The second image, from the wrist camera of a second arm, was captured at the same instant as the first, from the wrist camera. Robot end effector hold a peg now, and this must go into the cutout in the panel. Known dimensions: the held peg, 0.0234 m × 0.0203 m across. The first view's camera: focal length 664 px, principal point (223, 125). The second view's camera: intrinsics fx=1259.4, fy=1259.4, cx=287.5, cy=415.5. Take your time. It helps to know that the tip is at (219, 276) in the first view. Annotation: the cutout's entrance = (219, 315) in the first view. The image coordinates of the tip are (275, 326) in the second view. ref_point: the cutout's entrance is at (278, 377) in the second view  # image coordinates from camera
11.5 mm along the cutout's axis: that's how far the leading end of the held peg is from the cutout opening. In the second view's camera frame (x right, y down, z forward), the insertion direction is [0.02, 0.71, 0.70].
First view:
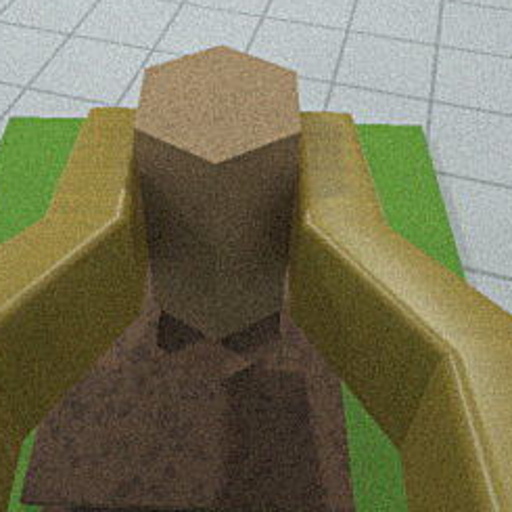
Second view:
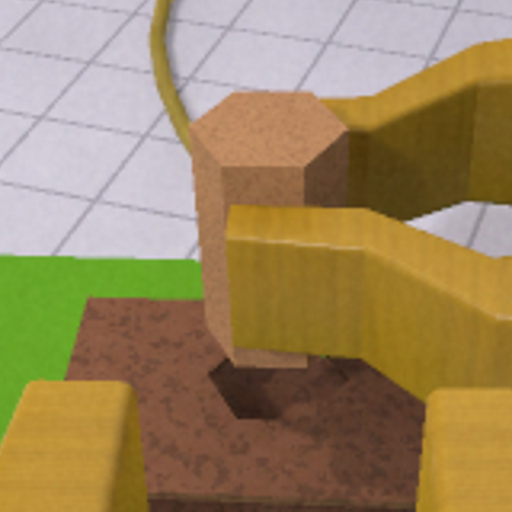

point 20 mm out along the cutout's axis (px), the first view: (219, 244)
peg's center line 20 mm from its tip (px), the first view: (219, 194)
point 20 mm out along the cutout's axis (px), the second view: (274, 286)
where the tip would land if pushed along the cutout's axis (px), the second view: (277, 377)
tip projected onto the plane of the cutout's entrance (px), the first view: (219, 315)

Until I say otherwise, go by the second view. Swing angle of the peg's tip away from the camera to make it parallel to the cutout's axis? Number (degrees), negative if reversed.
0

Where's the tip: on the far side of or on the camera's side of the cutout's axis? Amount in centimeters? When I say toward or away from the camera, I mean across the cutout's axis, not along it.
0.00 cm

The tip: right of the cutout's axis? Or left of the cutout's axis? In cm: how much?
0.01 cm left
